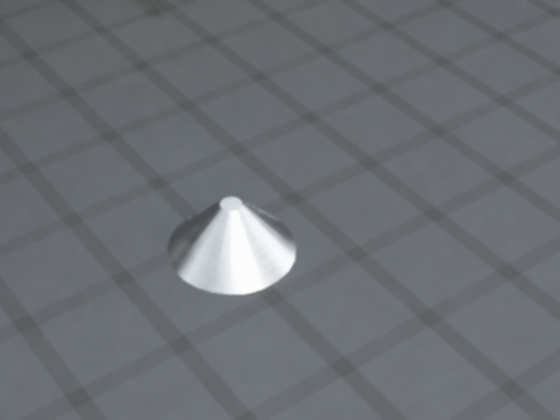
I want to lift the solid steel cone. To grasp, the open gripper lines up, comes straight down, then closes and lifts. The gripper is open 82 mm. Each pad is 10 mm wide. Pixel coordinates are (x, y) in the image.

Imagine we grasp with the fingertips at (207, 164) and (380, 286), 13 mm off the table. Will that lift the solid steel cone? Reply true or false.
false
